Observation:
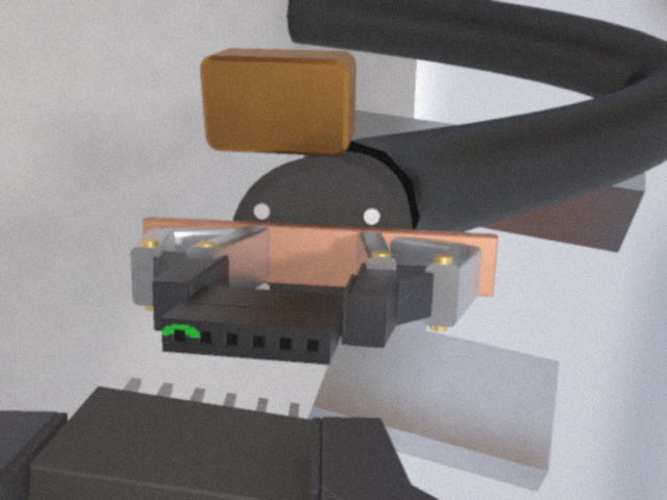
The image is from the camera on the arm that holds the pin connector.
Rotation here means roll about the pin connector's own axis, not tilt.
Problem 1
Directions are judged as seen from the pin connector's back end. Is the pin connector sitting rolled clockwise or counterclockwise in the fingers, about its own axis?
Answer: clockwise
